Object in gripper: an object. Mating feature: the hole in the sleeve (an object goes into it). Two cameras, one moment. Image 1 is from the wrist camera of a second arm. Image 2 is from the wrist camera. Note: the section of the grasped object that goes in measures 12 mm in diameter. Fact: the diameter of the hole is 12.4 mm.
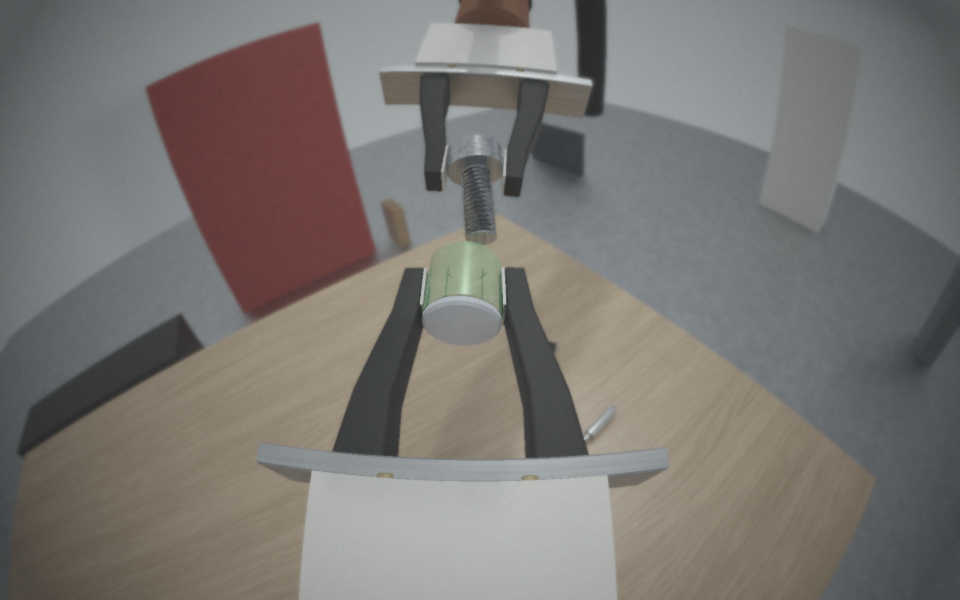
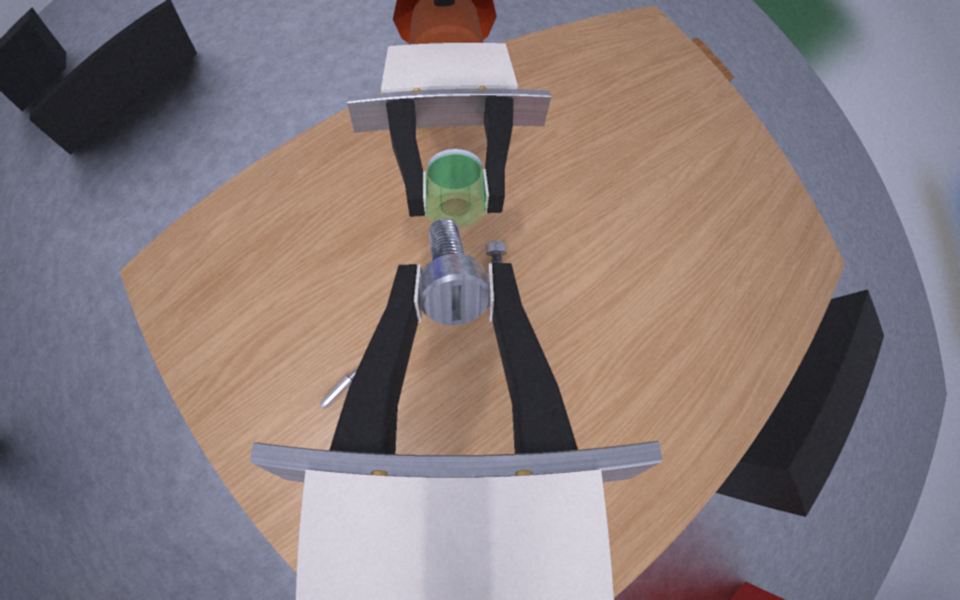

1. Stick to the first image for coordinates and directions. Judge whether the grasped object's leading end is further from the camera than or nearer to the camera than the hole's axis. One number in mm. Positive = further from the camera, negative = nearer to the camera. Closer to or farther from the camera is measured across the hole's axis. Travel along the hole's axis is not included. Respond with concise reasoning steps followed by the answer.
The first image: tip at [481, 239], hole at [465, 266]
The second image: tip at [443, 230], hole at [455, 211]
Let g be the gap along the axis, d the offset away from the first image's camera, and s the offset to the right in the first image
s ≈ 5.0 mm
In the first image it looks 10.4 mm out along the axis: 0.74 g - 0.67 d + 0.02 s = 10.4
In the second image it looks 7.3 mm out along the axis: 0.8 g + 0.6 d + 0.02 s = 7.3
Solving: g = 11.2 mm, d = -3.0 mm
So: -3.0
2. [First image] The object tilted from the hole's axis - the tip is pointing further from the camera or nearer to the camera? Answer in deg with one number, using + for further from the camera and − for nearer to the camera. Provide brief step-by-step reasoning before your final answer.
Tip at [481, 239]
30 mm back along its center line: [475, 171]
If it were straight, that would be at [483, 190]
The difference has a component of 21.0 px nearer to the camera
At about 1.97 px/mm, that's 21.0 / 1.97 = 10.7 mm
Its back end leans asin(10.7 / 30) = 21° that way, so its tip points further from the camera
So: +21
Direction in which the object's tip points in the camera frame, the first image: [0.07, 0.96, -0.27]
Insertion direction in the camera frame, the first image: [-0.03, 0.80, -0.60]
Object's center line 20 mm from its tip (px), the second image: [449, 262]
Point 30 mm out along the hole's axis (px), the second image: [457, 275]
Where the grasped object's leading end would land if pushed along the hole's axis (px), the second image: [443, 207]
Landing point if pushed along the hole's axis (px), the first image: [480, 261]
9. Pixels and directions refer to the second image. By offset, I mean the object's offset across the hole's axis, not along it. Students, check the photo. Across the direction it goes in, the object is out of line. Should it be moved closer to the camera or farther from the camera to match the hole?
Farther
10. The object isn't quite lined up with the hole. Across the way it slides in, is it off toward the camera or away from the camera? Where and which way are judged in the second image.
toward
